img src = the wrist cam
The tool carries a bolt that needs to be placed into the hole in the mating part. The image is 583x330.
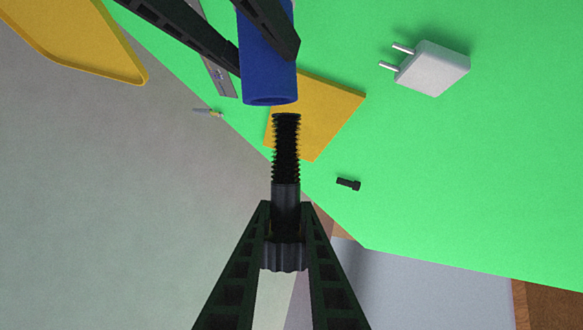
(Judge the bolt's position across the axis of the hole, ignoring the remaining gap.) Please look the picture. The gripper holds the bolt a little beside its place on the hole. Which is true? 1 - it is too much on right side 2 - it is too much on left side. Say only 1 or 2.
1
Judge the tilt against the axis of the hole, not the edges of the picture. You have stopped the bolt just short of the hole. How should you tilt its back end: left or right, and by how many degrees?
Right, 4°
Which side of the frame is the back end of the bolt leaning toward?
Left
